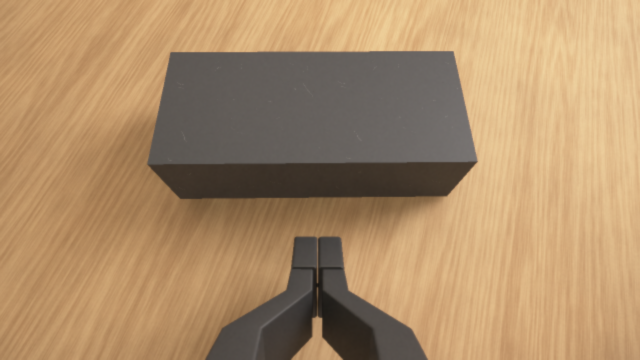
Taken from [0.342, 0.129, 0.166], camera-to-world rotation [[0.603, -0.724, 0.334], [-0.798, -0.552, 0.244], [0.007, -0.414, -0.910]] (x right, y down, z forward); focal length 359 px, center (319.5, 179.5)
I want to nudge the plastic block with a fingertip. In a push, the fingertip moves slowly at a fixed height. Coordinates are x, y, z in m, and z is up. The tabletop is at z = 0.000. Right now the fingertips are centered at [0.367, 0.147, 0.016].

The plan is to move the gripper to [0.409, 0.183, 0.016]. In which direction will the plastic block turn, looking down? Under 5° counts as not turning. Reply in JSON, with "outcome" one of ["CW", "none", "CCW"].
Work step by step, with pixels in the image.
The push goes from [317, 261] to [310, 145].
In the image, it goes mostly up.
The center of mass is at [313, 126].
The push's line passes through the center of mass.
Pushing up, through the center of mass, slides it with almost no turn.
Answer: {"outcome": "none"}

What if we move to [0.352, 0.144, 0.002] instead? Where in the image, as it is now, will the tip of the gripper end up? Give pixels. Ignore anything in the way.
[303, 300]

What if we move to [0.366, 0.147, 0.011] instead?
[315, 265]

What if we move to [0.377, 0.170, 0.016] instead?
[291, 211]
